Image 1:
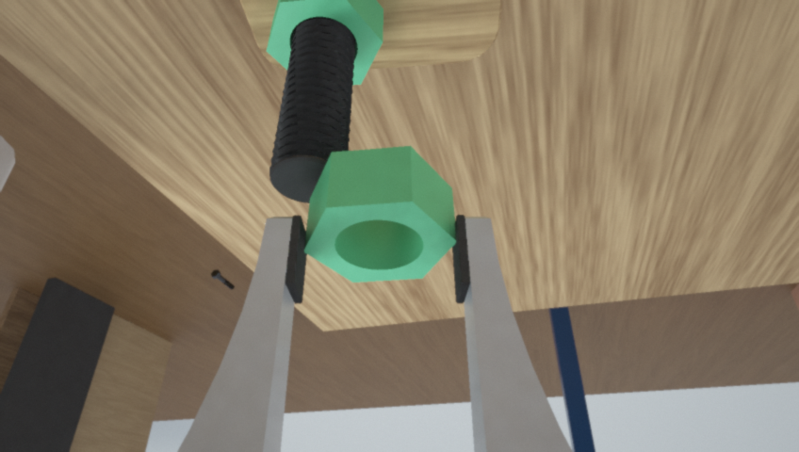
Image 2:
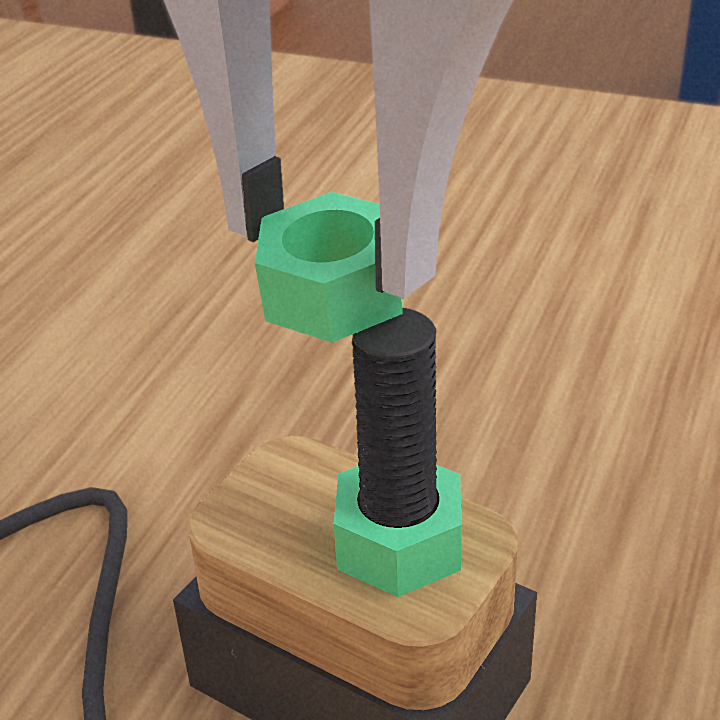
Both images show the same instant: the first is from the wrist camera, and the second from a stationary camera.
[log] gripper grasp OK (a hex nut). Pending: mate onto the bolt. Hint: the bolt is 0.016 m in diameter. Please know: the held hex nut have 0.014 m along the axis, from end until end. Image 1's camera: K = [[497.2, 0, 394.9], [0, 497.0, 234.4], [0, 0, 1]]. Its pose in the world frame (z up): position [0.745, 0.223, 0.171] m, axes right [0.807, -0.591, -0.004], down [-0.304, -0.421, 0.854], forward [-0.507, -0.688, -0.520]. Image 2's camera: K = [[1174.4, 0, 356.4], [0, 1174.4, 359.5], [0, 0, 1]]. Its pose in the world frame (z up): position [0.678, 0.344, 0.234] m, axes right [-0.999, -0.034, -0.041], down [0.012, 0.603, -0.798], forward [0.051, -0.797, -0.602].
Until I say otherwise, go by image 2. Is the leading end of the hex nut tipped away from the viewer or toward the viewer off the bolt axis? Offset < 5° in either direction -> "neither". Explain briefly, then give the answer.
If it were straight, the hex nut would be seen about 56° from end-on
It's seen about 53° from end-on
Its tail end leans 56 - 53 = 3° toward the viewer, so its leading end points away from the viewer
=> neither

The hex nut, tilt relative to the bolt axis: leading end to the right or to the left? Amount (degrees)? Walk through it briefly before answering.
Leading end at (335, 294)
10 mm back along its center line: (329, 251)
If it were straight, that would be at (332, 249)
The difference has a component of 2.9 px to the left
At about 5.41 px/mm, that's 2.9 / 5.41 = 0.5 mm
Its tail end leans asin(0.5 / 10) = 3° that way, so its leading end points to the right
=> Right, 3°

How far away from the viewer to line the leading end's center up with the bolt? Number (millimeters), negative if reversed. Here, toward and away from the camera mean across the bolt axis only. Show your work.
Image 2: leading end at (335, 294), bolt at (393, 329)
Image 1: leading end at (380, 192), bolt at (307, 183)
Let g be the gap along the axis, d the offset away from image 2's camera, and s the offset to the right in image 2
s ≈ -10.6 mm
In image 2 it looks 6.9 mm out along the axis: 0.81 g + 0.58 d + 0.02 s = 6.9
In image 1 it looks 14.9 mm across the axis (right is positive): 0.79 d - 0.62 s = 14.9
Solving: g = 1.2 mm, d = 10.5 mm
=> -10.5
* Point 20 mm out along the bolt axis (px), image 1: (297, 269)
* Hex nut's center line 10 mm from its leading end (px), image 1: (379, 231)
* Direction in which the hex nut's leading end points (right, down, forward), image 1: [0.00, -0.81, 0.58]
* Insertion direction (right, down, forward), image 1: [0.00, -0.85, 0.52]
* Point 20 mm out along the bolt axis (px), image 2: (391, 235)
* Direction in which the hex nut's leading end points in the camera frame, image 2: [0.09, 0.76, 0.64]
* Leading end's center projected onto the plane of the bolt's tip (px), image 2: (335, 299)
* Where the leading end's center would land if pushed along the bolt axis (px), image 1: (380, 187)
